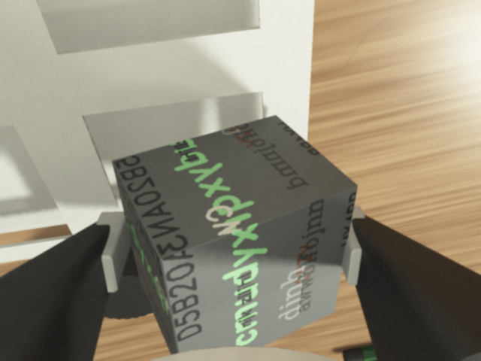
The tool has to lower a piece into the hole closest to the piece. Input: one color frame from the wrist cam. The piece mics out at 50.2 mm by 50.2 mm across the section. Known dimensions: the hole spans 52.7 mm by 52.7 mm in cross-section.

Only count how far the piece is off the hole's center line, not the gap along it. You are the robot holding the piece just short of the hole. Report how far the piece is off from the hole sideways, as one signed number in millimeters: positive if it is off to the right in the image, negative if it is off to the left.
+5 mm

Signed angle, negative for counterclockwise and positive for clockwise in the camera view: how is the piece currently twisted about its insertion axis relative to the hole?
5.0°

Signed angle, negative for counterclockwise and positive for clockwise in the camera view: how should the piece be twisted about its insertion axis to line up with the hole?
-5.0°

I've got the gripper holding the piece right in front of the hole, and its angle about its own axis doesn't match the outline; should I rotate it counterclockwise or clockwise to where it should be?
Rotate it 5.0° counterclockwise.

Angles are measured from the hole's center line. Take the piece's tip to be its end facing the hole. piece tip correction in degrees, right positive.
19.3

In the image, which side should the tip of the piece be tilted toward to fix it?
Right

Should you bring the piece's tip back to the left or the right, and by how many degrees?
The right, 19.3°

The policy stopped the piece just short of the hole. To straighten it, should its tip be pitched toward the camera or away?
Its tip should be pitched toward the camera.

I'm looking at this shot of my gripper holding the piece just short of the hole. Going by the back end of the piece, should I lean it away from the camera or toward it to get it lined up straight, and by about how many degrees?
Away from the camera, 7.0°

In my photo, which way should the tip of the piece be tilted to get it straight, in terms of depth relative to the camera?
Toward the camera

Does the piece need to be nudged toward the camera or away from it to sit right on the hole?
Toward it

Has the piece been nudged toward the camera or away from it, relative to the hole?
Away from it
